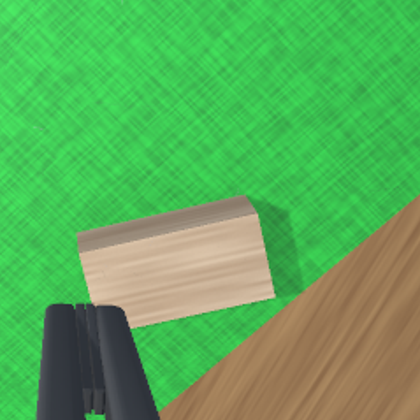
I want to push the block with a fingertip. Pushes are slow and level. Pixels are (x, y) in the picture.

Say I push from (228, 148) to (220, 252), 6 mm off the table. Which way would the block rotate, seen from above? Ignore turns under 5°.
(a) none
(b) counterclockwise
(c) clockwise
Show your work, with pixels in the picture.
In the picture, it goes mostly down.
The center of mass is at (173, 264). Projected to the push's height, it's at (171, 260).
The push's line passes right of the center of mass.
Pushing down, right of the center of mass, turns it clockwise.
Answer: c
